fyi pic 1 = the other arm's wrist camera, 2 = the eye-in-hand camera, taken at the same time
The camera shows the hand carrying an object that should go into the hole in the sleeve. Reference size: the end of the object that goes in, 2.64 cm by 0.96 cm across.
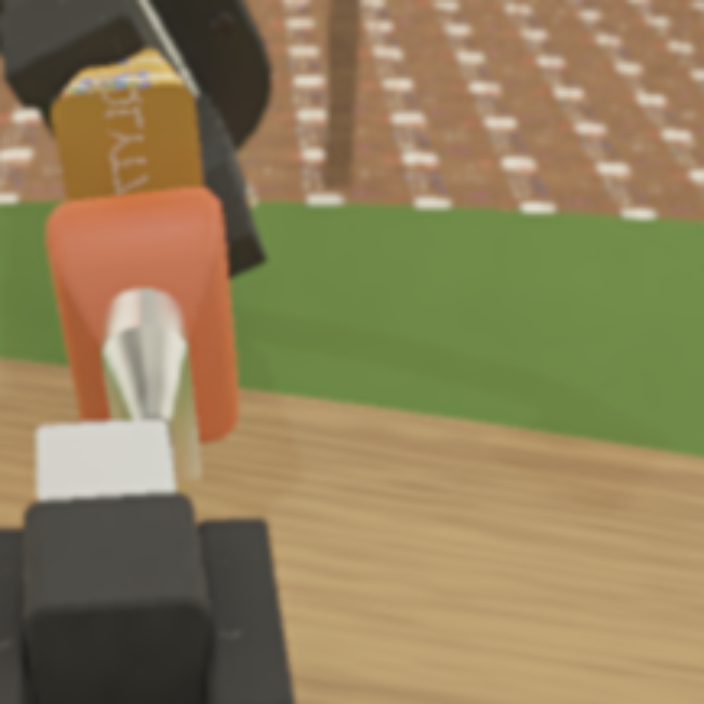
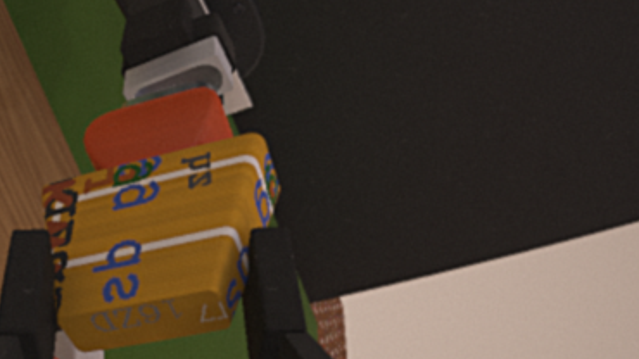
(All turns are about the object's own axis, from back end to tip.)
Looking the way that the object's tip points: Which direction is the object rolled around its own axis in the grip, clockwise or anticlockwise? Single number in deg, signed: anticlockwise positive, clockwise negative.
20

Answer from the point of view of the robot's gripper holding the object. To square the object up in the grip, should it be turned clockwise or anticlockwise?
clockwise

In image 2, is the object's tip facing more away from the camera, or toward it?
away
